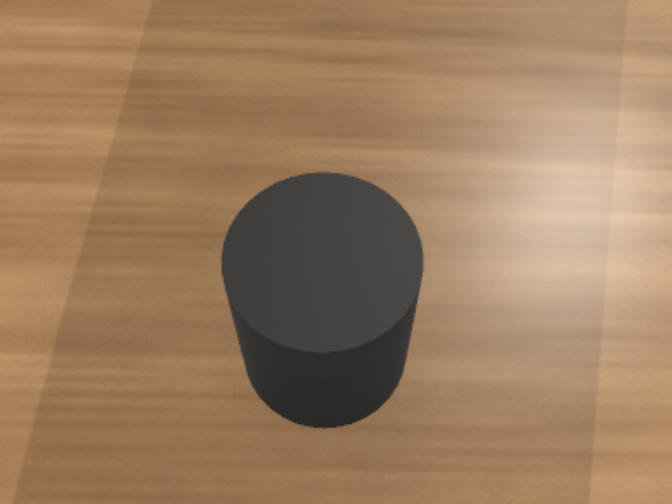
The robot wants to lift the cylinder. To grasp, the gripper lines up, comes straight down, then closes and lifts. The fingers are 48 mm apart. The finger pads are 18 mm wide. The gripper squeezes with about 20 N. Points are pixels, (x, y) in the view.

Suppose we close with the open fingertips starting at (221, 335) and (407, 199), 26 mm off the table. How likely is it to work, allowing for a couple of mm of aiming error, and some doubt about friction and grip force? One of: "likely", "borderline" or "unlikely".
likely
